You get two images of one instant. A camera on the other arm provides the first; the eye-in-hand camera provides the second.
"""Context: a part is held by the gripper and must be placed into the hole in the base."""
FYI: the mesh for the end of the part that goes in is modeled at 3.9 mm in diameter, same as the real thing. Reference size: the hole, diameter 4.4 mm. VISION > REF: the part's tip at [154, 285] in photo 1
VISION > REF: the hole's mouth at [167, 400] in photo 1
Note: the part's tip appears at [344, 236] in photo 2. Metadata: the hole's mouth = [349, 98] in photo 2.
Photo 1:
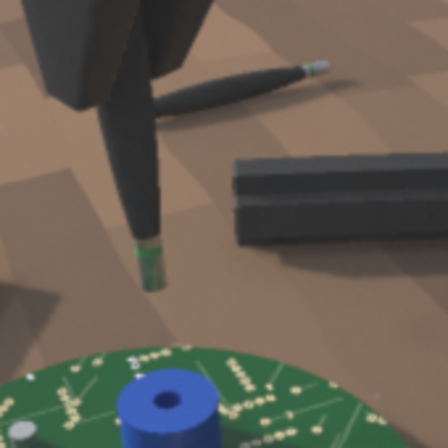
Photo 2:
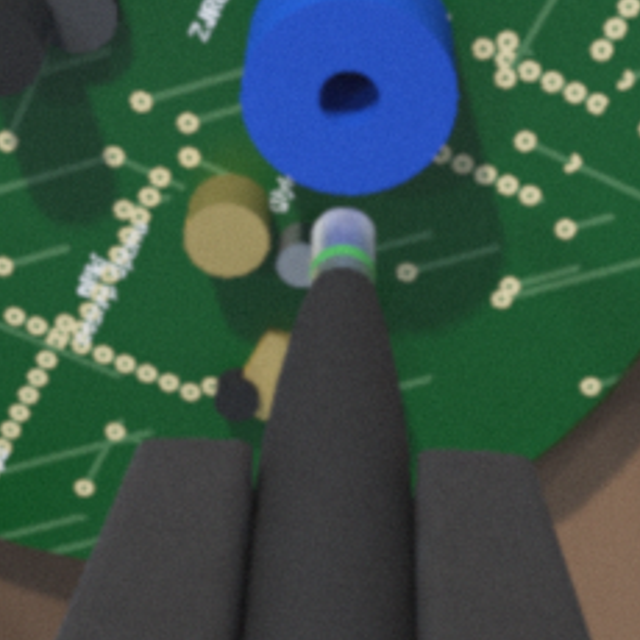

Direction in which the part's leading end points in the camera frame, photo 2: [0.03, -0.42, 0.91]
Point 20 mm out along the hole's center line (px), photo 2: [344, 235]
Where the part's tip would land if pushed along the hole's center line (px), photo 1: [166, 399]
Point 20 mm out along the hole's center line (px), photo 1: [155, 288]
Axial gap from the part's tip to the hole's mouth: 20.5 mm
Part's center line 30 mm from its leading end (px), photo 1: [121, 84]
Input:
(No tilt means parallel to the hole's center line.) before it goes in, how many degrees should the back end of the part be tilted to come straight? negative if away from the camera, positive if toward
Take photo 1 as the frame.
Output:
+3°
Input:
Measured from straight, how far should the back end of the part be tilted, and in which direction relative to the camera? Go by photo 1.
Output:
3°, toward the camera
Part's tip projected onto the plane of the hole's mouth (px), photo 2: [349, 95]
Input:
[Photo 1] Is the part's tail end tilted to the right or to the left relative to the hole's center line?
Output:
Left
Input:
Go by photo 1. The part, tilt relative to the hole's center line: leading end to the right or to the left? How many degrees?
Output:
Right, 3 degrees
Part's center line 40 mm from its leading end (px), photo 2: [327, 631]
